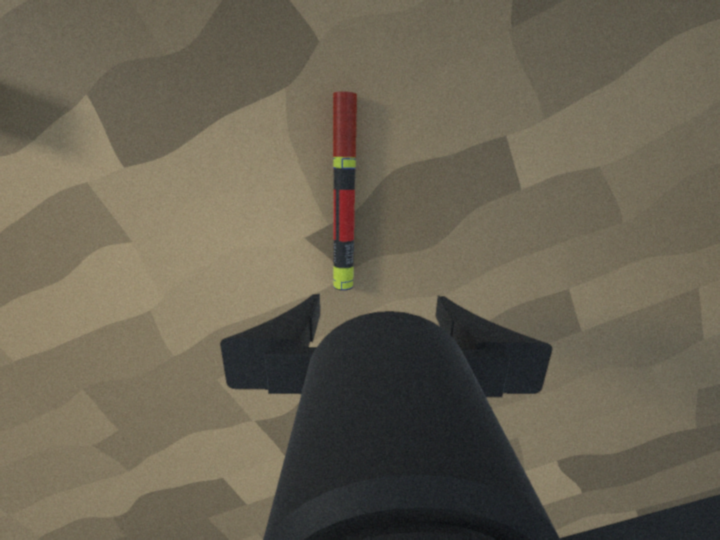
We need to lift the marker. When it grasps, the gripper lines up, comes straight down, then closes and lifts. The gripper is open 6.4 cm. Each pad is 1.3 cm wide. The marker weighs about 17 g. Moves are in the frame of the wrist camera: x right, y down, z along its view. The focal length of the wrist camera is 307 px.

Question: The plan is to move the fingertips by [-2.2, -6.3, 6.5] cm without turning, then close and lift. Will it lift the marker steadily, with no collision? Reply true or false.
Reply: true

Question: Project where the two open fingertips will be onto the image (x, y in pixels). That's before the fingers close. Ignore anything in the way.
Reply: [303, 211] and [386, 213]

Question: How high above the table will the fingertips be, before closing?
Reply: 0.6 cm

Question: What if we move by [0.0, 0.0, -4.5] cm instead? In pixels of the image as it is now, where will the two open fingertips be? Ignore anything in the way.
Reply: [305, 316] and [464, 319]

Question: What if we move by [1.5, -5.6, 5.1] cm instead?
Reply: [350, 218] and [439, 219]

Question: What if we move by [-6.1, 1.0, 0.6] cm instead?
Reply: [215, 321] and [327, 322]

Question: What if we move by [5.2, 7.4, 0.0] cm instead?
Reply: [414, 437] and [530, 439]

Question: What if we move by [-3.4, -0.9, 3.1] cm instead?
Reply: [273, 285] and [371, 287]

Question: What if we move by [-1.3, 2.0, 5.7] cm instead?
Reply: [312, 322] and [399, 324]

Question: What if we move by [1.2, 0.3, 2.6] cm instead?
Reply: [344, 303] and [444, 305]

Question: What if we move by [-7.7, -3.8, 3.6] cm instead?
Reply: [212, 241] and [307, 242]
